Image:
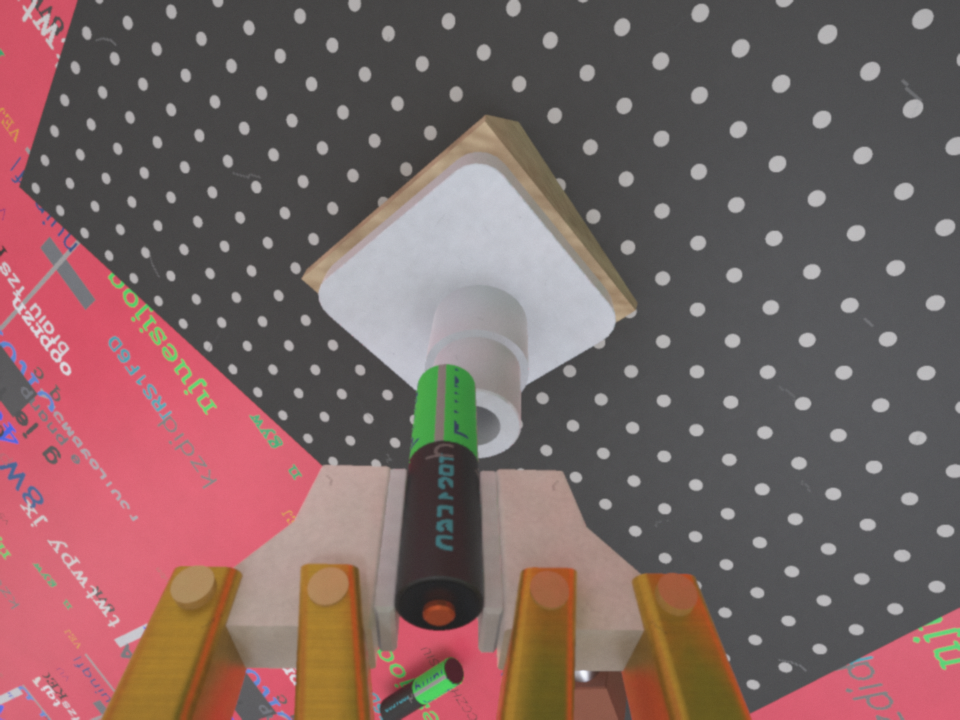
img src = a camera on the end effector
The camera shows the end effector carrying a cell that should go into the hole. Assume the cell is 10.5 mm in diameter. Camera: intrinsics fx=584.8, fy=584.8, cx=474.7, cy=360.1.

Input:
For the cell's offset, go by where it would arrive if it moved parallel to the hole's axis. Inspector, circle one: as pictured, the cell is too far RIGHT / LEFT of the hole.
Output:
Left
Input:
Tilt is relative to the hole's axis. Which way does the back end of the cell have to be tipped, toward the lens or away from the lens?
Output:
Away from the lens
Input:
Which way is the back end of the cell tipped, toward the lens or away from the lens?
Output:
Toward the lens
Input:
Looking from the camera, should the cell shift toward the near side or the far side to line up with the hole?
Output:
Far side
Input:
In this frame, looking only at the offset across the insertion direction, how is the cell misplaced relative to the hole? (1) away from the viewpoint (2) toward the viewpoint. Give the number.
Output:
2
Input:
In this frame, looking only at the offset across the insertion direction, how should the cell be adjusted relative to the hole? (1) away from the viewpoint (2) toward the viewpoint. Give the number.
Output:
1
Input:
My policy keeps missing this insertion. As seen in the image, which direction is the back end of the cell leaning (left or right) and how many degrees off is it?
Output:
Right, 4 degrees
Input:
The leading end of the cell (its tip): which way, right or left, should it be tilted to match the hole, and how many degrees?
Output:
Right, 4°
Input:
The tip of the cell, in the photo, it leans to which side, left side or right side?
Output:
left
